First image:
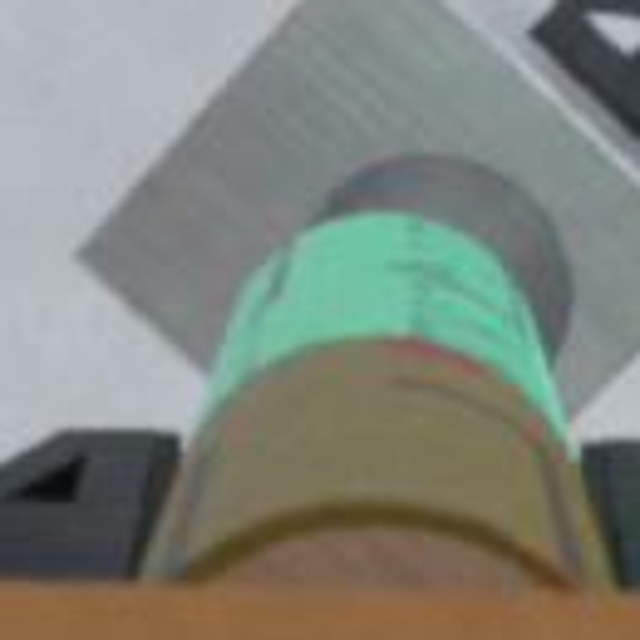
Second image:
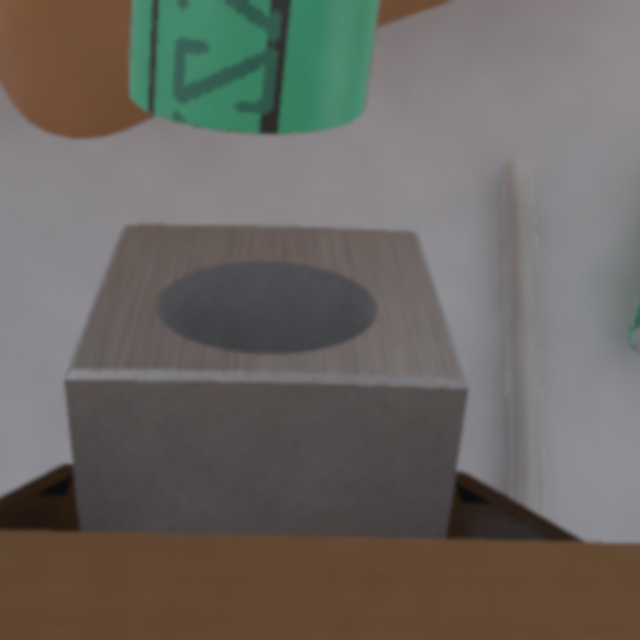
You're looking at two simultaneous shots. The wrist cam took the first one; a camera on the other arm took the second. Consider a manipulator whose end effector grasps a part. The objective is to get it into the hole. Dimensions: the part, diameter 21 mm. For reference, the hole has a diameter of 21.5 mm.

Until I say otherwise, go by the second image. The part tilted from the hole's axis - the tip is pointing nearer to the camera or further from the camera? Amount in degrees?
4.7° further
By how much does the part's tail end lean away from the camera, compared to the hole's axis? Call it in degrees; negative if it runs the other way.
-4.7
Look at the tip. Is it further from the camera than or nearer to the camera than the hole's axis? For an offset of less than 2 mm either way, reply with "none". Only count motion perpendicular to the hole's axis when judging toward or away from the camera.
none
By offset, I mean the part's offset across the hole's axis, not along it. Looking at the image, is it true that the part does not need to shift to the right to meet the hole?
No
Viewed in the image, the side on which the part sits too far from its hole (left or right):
Left
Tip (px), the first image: (381, 368)
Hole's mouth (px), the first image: (431, 293)
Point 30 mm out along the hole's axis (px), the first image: (391, 374)
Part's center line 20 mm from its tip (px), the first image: (380, 441)
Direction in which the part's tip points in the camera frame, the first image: [-0.03, -0.29, 0.96]
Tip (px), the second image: (247, 97)
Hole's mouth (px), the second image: (267, 303)
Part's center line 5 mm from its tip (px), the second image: (251, 44)
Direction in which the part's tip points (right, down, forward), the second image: [-0.10, 0.74, 0.67]
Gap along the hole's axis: 20.4 mm
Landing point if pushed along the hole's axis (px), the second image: (243, 302)
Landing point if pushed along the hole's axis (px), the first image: (410, 314)
